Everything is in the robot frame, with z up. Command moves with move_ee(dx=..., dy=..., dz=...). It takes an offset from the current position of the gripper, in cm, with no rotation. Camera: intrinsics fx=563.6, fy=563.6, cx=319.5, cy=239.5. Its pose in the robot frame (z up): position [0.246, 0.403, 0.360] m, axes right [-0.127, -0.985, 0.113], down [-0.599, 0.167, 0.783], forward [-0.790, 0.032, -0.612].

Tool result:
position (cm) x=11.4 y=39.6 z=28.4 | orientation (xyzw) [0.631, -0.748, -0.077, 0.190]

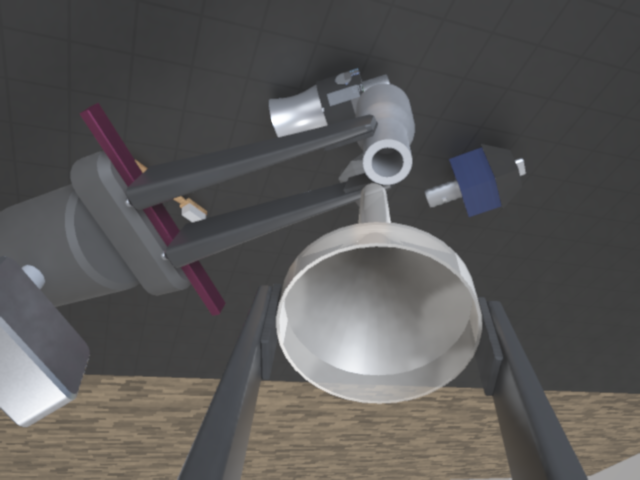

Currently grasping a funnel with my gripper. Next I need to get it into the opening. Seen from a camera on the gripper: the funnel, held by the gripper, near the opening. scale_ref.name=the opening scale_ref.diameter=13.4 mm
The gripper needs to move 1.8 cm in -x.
move_ee(dx=-1.8, dy=0.0, dz=0.0)

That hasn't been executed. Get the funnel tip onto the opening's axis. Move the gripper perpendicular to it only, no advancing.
move_ee(dx=0.0, dy=-0.6, dz=0.1)
